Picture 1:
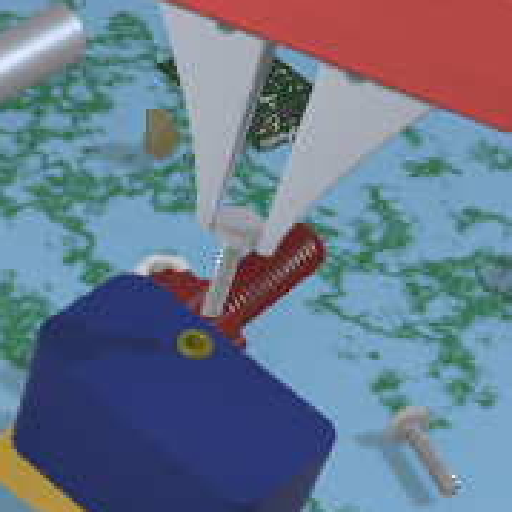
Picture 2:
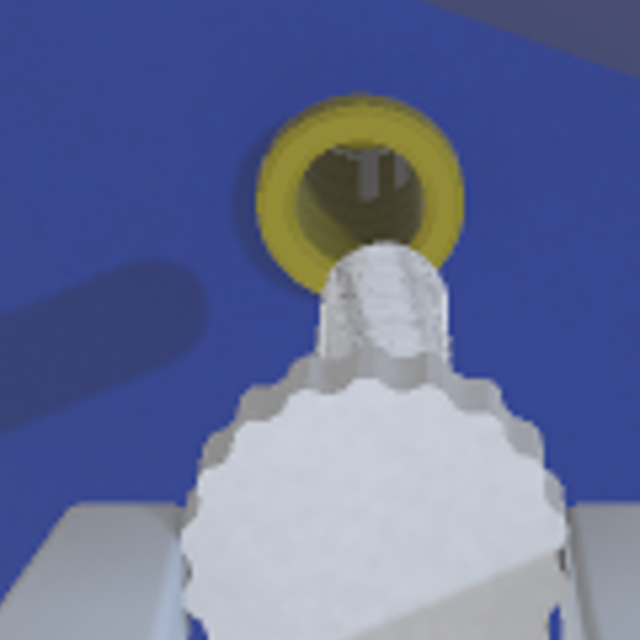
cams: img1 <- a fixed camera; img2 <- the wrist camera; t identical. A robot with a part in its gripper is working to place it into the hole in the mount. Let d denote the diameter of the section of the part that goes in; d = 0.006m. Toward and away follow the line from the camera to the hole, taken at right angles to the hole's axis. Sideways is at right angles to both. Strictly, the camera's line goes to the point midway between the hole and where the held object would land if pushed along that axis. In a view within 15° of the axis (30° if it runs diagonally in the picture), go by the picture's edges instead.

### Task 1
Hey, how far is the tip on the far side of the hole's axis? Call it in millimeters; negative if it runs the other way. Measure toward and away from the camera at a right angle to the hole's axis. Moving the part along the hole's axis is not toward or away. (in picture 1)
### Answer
-0.4

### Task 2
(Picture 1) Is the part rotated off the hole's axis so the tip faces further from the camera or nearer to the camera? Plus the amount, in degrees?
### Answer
nearer, 3°

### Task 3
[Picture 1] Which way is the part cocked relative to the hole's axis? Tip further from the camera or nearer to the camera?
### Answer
nearer
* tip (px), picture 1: (210, 311)
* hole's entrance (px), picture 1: (195, 341)
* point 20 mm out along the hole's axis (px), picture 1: (212, 293)
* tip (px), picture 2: (384, 301)
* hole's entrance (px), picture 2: (360, 207)
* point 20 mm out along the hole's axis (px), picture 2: (358, 346)
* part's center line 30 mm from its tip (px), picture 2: (375, 529)
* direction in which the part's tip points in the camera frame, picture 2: [0.01, -0.26, 0.96]
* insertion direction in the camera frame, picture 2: [0.00, -0.32, 0.95]
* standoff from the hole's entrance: 13.4 mm
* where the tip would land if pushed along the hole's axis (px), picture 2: (384, 211)
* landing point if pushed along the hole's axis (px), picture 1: (199, 343)

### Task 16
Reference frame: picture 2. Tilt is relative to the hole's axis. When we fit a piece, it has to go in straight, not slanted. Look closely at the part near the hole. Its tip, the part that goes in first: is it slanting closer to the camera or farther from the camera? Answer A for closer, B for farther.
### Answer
B

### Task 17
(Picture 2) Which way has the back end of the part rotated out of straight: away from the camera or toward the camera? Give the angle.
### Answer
Toward the camera, 3°
